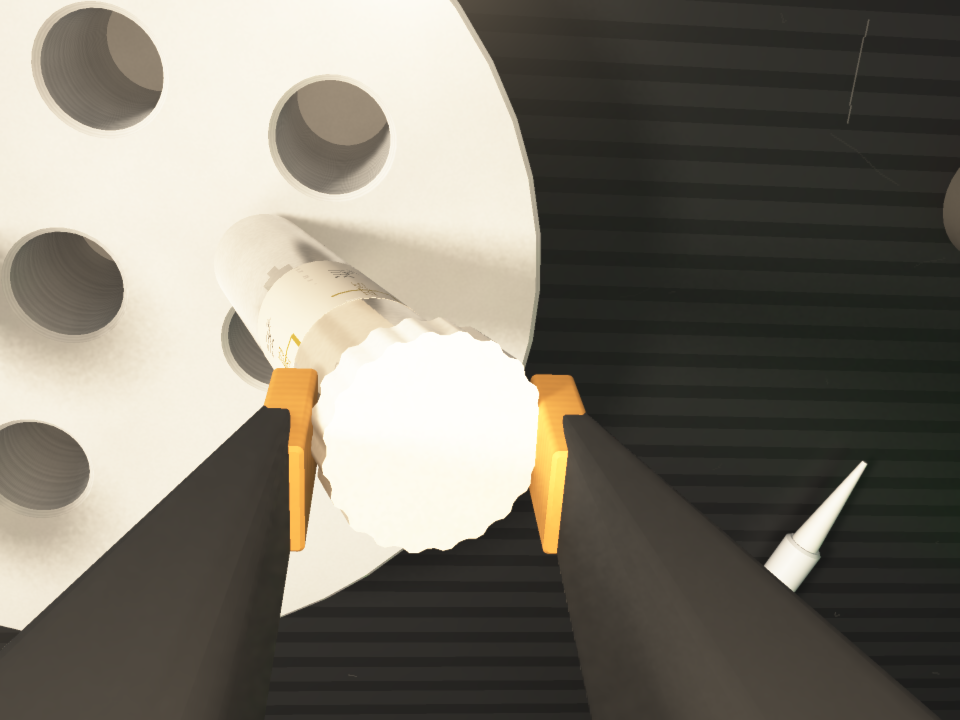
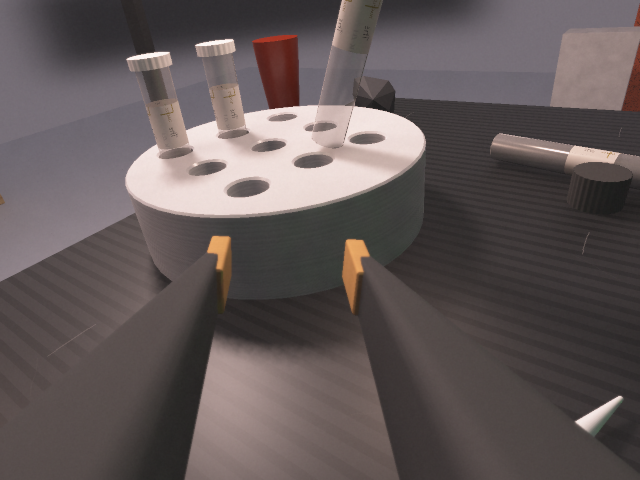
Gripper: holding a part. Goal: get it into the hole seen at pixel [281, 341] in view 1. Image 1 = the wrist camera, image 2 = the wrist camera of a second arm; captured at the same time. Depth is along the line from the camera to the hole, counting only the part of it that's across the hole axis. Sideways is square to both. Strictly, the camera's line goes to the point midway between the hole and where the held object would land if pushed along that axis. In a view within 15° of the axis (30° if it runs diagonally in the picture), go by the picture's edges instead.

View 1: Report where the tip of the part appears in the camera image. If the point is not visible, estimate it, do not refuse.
(263, 262)

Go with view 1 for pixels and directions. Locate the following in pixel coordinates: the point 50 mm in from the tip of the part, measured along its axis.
(310, 311)

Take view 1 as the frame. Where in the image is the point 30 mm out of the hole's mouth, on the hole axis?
(266, 395)

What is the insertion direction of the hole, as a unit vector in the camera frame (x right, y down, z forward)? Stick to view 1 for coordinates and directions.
[-0.07, -0.41, 0.91]

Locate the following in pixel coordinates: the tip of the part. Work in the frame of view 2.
(327, 141)

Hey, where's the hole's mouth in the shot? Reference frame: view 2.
(313, 159)

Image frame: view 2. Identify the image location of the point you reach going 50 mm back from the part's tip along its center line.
(345, 66)

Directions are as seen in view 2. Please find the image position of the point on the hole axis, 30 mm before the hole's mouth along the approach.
(308, 113)

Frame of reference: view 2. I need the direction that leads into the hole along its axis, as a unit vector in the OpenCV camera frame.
[0.11, 0.85, 0.51]

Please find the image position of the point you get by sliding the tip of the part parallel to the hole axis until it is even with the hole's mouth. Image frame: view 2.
(327, 148)

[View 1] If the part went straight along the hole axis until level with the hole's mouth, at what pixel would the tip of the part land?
(266, 256)

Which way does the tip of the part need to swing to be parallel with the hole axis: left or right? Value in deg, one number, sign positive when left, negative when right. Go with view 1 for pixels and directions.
-13

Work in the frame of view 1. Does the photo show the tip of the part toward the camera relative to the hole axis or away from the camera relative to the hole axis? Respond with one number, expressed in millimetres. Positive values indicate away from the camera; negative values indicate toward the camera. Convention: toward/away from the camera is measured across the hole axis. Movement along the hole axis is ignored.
-19.4

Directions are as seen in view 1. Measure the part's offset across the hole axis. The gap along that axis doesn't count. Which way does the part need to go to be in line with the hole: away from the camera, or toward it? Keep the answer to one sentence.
It needs to go away from the camera.

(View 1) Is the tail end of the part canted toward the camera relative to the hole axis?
Yes

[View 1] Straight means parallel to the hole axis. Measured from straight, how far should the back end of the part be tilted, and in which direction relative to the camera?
13°, away from the camera

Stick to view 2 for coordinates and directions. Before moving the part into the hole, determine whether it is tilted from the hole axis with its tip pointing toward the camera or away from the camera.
Away
